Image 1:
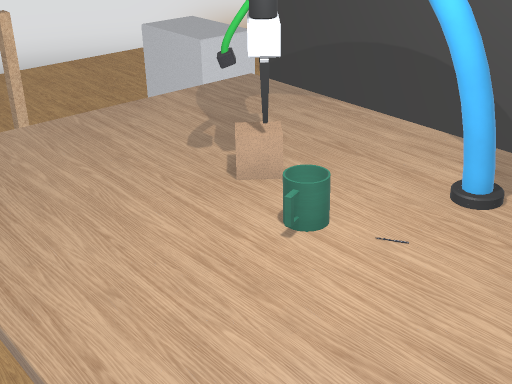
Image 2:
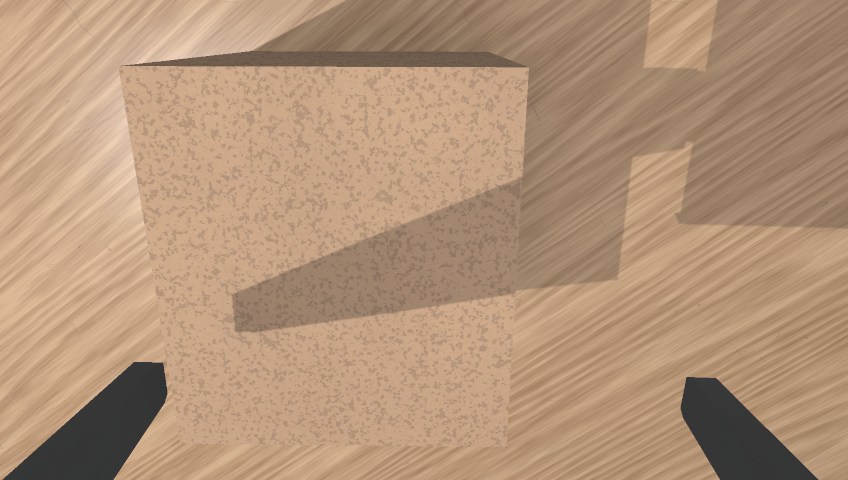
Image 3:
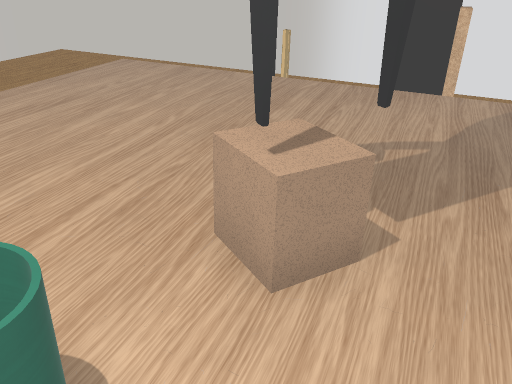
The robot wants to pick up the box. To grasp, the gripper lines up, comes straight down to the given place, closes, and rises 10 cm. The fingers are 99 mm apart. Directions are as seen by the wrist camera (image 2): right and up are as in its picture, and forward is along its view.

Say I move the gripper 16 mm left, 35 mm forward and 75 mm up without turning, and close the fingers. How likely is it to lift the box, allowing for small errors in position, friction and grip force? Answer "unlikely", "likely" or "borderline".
borderline

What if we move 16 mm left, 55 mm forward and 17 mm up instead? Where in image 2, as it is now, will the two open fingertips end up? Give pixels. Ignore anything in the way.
[194, 273] and [543, 282]

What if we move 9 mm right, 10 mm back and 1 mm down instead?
[189, 397] and [758, 413]

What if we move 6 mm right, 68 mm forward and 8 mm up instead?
[282, 298] and [605, 307]

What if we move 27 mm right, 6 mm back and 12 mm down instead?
[297, 453] and [844, 469]

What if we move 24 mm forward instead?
[210, 354] and [638, 366]

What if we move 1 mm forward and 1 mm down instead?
[168, 382] and [680, 397]

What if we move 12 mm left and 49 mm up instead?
[101, 123] and [618, 136]
